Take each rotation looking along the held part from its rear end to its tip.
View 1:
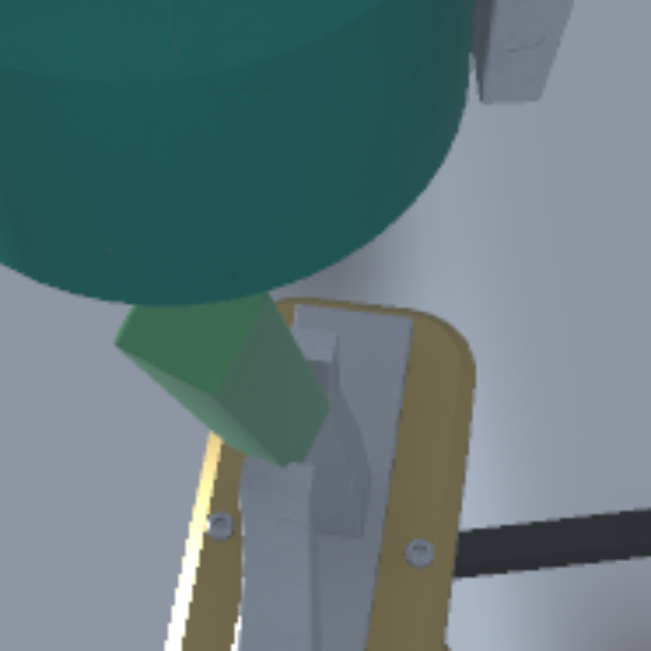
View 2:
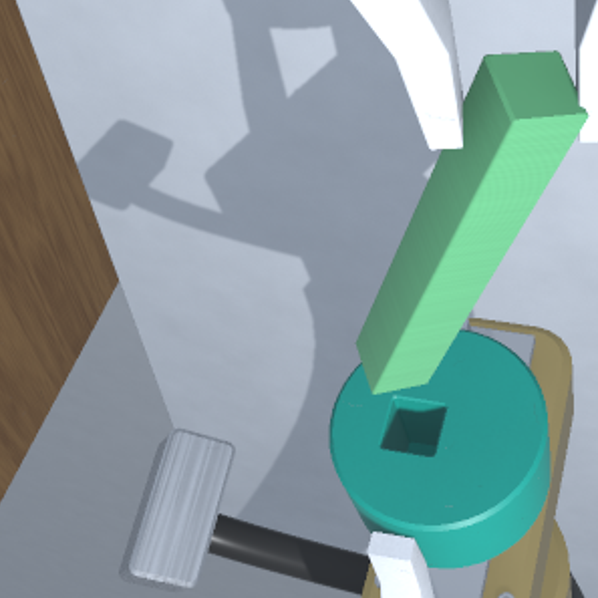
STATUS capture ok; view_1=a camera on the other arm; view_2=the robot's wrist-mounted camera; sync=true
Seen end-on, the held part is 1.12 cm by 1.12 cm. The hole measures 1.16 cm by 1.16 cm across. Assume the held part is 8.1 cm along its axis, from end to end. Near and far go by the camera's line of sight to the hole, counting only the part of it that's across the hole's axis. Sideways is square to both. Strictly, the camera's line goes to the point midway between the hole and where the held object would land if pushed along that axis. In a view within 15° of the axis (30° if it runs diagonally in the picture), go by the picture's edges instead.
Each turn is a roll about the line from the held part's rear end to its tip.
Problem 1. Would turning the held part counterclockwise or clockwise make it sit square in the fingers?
clockwise
